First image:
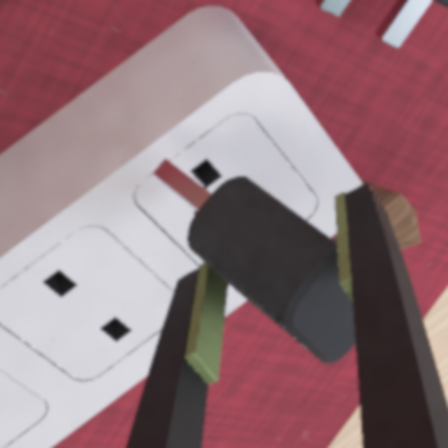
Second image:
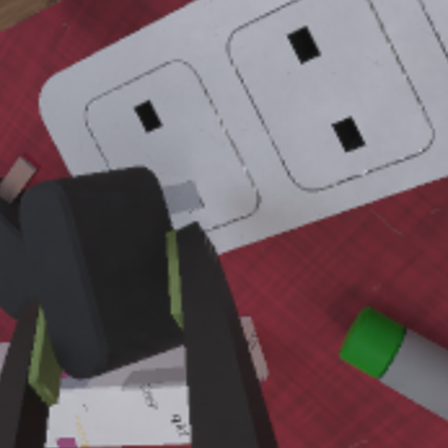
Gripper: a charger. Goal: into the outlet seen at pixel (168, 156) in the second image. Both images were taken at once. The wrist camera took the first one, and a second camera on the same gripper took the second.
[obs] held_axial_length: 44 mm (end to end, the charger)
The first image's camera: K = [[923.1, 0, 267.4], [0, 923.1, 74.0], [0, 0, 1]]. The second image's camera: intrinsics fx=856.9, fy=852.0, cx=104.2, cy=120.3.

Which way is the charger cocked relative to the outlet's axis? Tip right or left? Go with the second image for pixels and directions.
Right
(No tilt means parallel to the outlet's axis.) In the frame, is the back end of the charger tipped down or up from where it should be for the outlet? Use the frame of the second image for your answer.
up
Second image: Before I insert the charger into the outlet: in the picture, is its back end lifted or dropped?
Lifted
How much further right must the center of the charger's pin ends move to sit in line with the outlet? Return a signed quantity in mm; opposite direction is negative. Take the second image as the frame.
-14
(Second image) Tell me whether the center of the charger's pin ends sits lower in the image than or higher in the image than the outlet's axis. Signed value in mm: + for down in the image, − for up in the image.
15
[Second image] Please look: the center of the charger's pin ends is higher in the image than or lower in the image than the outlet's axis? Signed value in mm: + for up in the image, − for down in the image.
-15
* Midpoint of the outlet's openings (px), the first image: (230, 200)
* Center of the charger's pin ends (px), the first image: (183, 191)
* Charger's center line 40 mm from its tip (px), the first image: (324, 301)
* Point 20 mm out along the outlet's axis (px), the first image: (261, 254)
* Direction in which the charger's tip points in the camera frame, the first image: [-0.72, -0.46, 0.53]
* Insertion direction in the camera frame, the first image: [-0.36, -0.48, 0.80]
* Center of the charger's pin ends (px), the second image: (207, 242)
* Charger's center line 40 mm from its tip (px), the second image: (71, 276)
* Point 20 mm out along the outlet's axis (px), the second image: (136, 185)
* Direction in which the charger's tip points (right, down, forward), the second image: [0.76, -0.08, 0.65]
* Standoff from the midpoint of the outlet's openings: 11 mm
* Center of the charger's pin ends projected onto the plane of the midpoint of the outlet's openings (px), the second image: (222, 223)
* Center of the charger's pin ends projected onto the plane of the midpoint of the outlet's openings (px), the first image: (169, 162)
